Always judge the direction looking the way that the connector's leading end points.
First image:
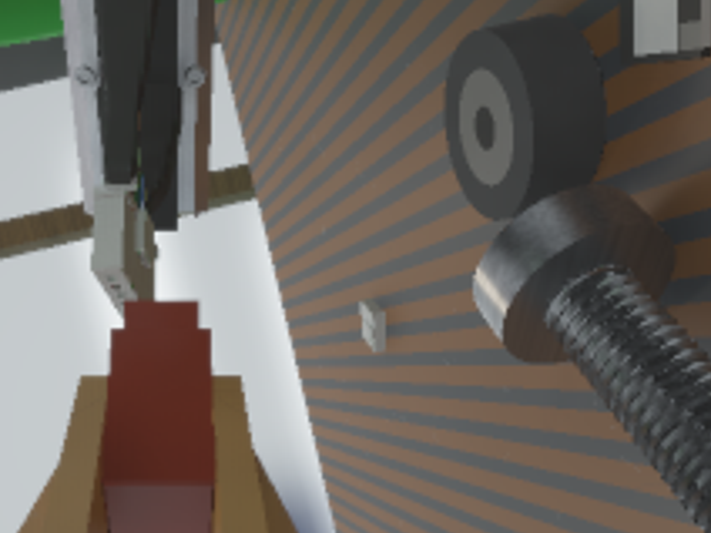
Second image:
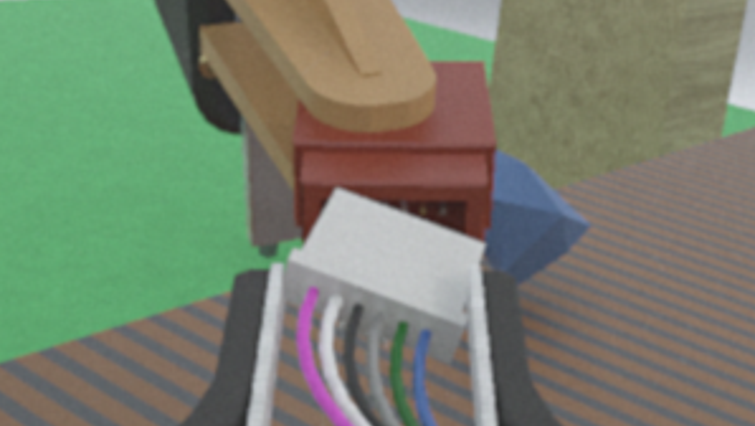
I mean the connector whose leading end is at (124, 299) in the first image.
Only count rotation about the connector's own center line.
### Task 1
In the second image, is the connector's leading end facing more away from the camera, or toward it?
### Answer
away

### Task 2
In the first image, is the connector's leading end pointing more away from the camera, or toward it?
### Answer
toward

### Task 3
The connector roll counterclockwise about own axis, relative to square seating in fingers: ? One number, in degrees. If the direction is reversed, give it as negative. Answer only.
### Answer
-14

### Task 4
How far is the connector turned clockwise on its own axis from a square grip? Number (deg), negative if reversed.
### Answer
+14
